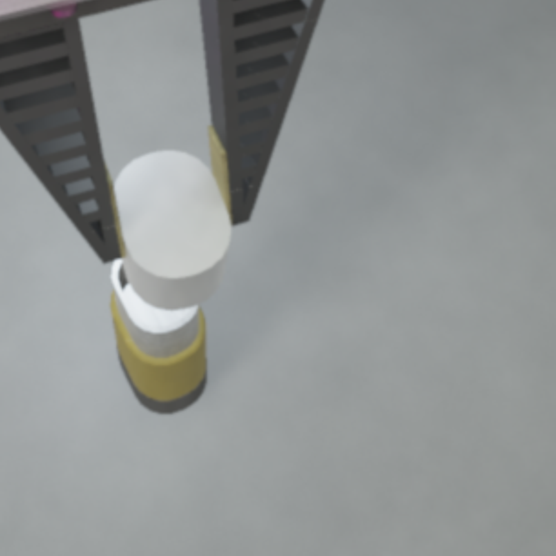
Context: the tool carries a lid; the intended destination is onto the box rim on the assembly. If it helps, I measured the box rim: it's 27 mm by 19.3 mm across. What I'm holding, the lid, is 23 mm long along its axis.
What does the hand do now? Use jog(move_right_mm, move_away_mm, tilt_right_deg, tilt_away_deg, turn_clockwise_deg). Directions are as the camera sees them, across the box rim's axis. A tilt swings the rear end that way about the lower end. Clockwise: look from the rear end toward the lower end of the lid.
jog(-4.6, -1.7, -2, 6, -8)
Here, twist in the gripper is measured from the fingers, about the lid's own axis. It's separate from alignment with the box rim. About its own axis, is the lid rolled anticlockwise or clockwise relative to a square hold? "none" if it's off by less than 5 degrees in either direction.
none
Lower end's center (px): [169, 249]
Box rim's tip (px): [155, 285]
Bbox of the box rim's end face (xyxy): [112, 241, 198, 332]
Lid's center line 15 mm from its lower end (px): [170, 225]
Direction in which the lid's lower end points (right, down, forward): [-0.05, 0.52, 0.85]
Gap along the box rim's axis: 0.0163 m
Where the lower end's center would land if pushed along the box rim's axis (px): [171, 278]
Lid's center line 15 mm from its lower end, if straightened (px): [167, 219]
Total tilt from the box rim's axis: 6 degrees
